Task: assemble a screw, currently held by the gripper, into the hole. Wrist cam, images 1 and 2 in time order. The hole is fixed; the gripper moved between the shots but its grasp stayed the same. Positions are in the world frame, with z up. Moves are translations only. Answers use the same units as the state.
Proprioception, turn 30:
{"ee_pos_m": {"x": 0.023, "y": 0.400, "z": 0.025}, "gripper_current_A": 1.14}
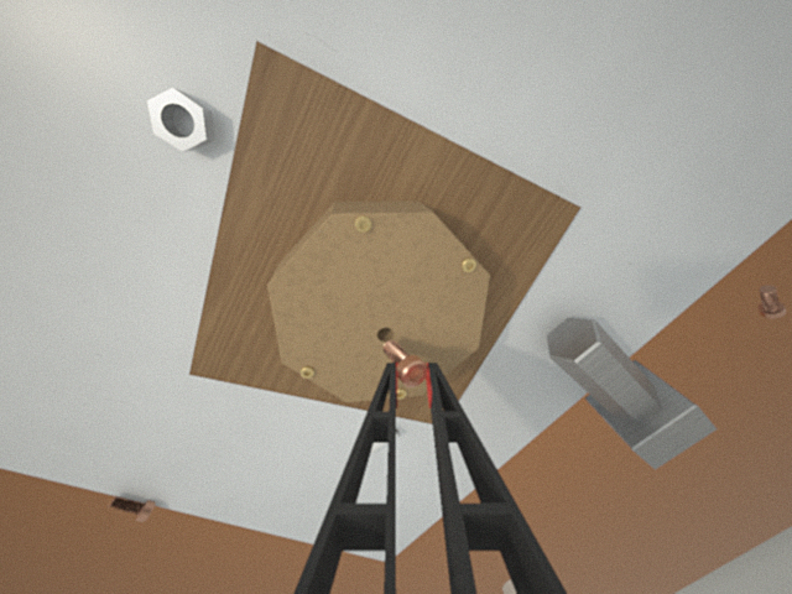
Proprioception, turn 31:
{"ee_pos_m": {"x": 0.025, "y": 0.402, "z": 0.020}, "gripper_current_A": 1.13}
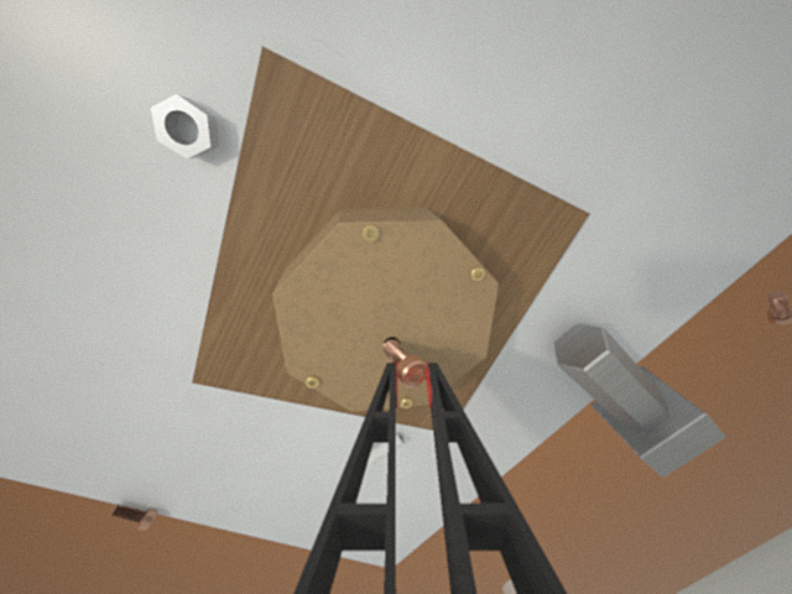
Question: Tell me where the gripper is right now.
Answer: {"x": 0.025, "y": 0.402, "z": 0.020}
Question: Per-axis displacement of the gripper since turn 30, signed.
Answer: {"x": 0.002, "y": 0.002, "z": -0.005}
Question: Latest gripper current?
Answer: 1.13 A
